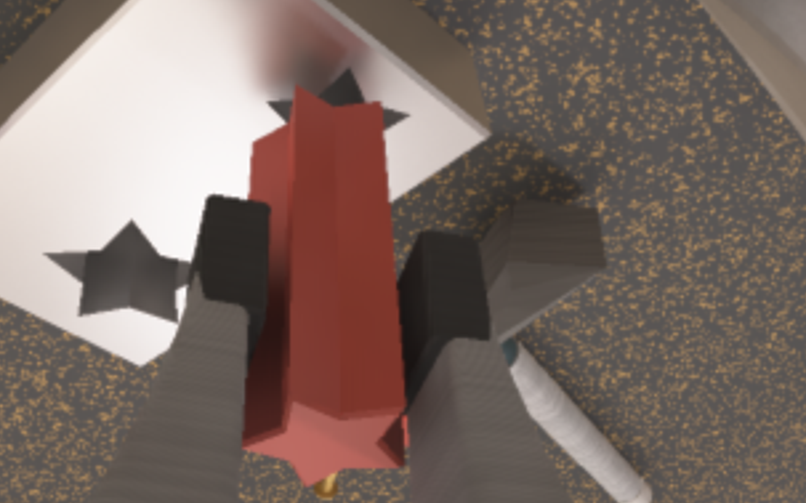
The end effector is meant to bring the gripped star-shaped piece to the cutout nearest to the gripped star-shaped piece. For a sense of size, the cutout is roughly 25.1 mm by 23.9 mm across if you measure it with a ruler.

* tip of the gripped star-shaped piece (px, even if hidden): (324, 135)
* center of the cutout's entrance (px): (335, 125)
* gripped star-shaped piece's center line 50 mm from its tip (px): (327, 387)
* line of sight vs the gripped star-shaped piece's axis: 40°
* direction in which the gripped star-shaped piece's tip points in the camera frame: [0.00, -0.65, 0.76]
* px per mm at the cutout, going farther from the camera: 4.3
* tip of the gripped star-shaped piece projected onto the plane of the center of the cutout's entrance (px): (322, 112)

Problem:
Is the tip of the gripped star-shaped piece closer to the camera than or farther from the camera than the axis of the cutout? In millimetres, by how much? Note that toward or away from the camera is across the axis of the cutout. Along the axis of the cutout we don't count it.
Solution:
closer, 3 mm

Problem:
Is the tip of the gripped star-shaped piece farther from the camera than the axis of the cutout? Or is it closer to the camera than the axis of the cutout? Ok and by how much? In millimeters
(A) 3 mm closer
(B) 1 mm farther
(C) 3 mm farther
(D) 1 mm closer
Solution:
A

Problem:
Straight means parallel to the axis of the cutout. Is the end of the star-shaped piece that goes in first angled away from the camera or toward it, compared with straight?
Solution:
away

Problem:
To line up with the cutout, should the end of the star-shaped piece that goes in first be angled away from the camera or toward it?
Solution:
toward

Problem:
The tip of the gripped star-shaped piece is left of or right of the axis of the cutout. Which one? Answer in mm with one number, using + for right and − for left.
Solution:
-2

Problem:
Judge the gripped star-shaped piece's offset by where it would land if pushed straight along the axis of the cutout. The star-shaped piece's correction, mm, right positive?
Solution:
2 mm

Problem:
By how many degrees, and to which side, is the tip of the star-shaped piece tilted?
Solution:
2° to the right

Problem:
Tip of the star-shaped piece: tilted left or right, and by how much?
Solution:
Right by 2°
